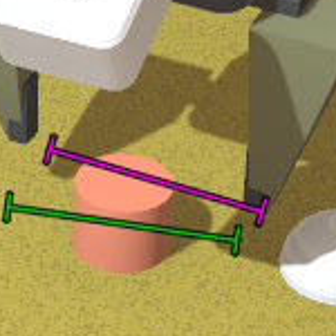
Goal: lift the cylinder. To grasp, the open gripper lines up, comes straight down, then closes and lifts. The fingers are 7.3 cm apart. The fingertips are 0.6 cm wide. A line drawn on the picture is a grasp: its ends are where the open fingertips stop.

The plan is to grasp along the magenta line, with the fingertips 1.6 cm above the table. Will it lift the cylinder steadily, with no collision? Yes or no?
No
